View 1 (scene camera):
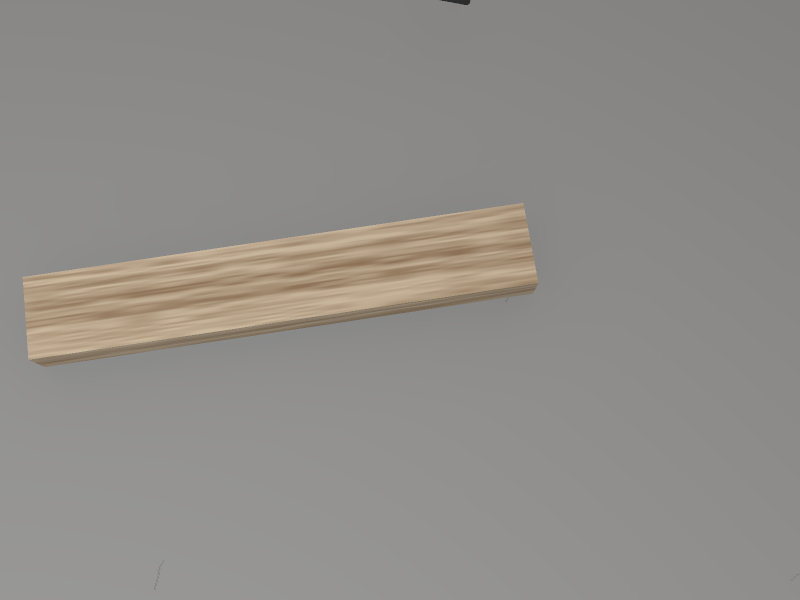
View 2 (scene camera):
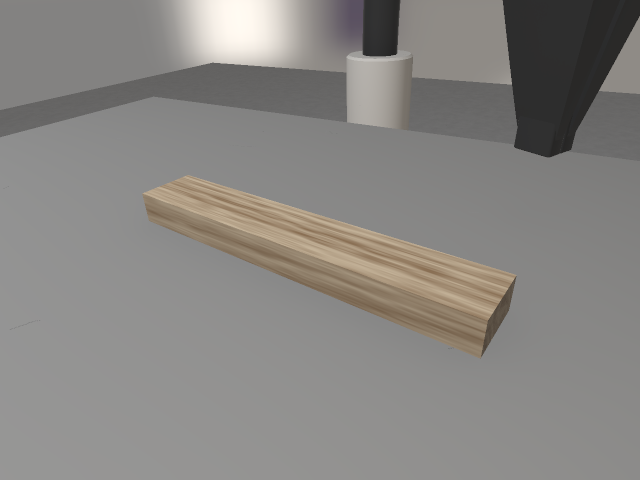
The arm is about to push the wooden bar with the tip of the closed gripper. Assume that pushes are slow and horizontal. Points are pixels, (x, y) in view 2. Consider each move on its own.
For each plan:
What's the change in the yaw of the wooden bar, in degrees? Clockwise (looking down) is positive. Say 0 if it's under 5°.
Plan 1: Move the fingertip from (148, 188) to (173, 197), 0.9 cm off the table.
0
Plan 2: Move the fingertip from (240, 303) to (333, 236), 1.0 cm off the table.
-23
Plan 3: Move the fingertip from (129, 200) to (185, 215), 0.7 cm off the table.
0
